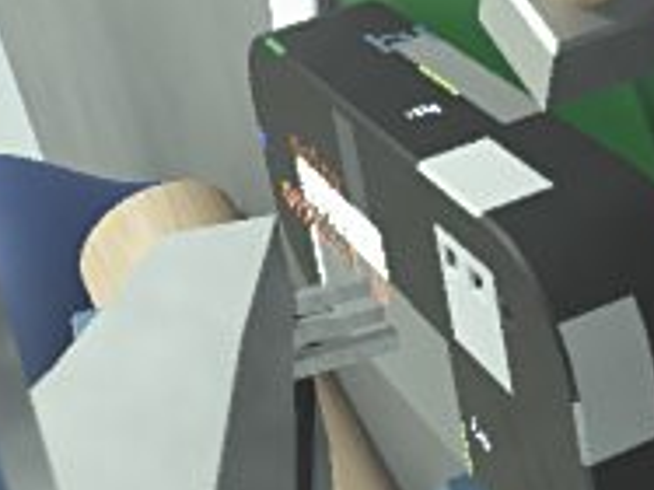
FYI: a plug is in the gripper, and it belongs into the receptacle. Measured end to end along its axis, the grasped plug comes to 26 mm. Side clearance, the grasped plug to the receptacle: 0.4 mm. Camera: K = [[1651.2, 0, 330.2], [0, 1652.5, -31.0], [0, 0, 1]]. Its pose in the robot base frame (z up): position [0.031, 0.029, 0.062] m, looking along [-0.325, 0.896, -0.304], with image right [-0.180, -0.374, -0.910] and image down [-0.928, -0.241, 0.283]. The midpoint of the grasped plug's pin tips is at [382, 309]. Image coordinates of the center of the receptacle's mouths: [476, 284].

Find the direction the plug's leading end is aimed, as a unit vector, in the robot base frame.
[-0.01, -0.17, -0.99]
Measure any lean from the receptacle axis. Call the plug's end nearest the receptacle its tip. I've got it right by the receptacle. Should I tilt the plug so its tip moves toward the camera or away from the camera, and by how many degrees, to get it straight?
Tip away from the camera, 8°
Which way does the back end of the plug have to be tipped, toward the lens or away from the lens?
Toward the lens
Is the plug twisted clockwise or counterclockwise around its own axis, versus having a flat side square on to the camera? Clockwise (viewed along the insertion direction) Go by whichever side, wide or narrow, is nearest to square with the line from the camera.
clockwise
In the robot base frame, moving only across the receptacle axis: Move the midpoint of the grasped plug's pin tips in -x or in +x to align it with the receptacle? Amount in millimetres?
-x, 1 mm
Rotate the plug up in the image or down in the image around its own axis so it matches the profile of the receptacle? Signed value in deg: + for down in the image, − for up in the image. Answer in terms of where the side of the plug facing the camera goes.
2
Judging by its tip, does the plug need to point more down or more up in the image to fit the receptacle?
up
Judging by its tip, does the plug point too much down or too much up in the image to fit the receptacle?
down
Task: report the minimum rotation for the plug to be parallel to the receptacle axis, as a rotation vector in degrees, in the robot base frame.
[10, 0, 0]
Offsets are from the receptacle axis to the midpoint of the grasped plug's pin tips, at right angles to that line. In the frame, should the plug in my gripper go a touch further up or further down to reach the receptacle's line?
down
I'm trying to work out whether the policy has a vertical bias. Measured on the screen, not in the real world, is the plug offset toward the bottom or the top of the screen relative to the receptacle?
Top
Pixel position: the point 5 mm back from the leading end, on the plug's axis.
[326, 325]
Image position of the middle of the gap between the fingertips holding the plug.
[247, 335]
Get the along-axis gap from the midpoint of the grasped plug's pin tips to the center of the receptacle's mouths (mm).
9 mm
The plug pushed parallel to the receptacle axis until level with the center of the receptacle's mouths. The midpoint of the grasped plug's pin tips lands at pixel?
[474, 274]
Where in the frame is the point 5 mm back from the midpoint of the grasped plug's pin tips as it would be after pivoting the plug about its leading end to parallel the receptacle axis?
[329, 329]
